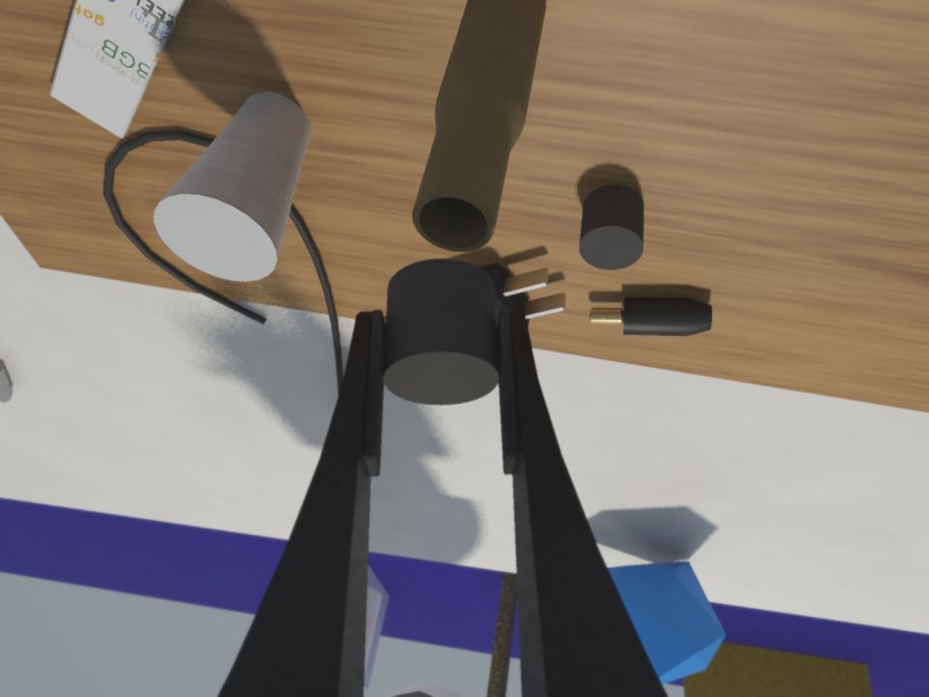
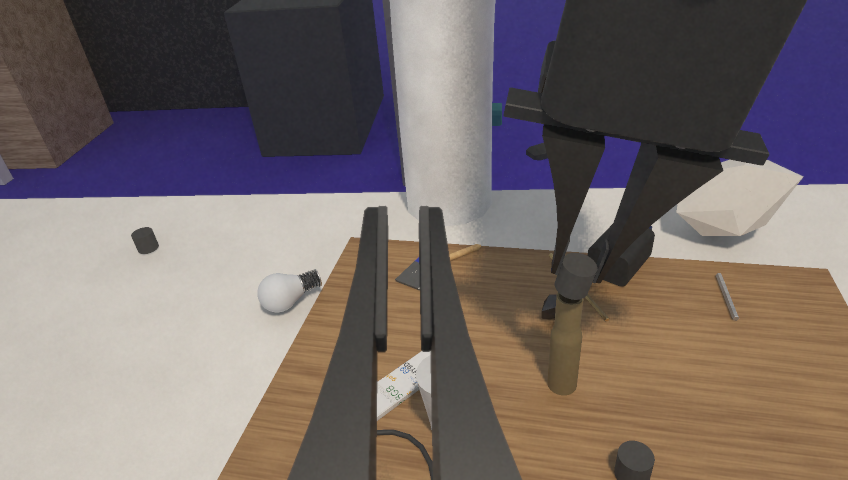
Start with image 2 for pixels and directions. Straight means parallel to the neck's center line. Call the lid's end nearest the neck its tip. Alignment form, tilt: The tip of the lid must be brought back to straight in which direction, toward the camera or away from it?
The tip must be brought back 3.3° toward the camera.

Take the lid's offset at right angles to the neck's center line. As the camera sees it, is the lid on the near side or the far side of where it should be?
the near side

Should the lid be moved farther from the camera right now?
Yes

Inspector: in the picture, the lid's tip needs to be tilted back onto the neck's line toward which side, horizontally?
Right

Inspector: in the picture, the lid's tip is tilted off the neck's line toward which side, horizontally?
Left

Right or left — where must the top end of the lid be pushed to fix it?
It must be pushed to the left.
